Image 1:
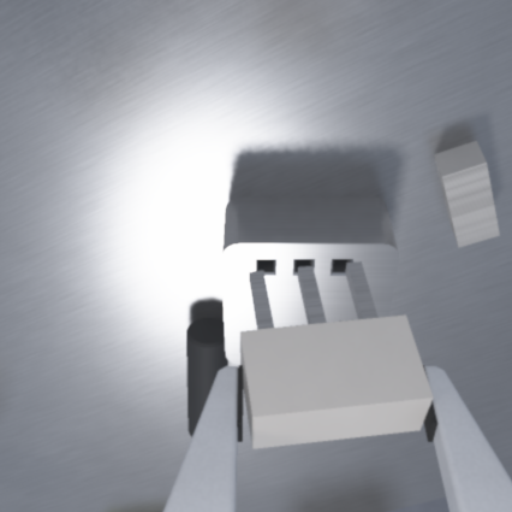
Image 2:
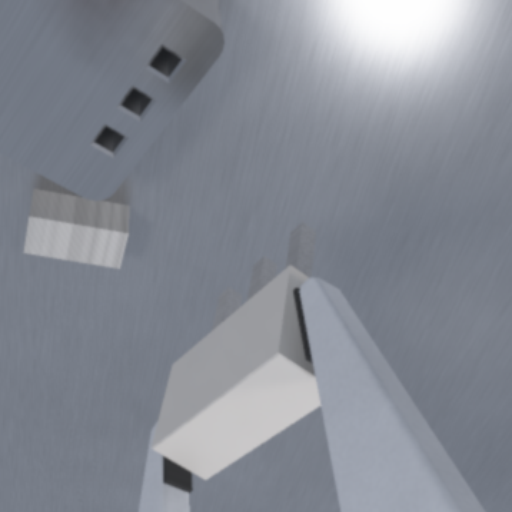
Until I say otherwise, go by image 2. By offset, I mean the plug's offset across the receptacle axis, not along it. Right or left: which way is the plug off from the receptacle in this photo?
It's off to the right.

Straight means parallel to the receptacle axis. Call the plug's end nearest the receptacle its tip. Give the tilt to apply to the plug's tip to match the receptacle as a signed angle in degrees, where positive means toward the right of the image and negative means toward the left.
-12.0°

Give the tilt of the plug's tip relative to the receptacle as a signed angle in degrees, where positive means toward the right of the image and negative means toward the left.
+12.0°

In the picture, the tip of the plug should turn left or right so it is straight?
left

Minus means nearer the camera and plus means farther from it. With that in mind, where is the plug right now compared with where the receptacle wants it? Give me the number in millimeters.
+17.2 mm

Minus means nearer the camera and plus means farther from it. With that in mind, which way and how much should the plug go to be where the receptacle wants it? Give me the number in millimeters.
-17.2 mm
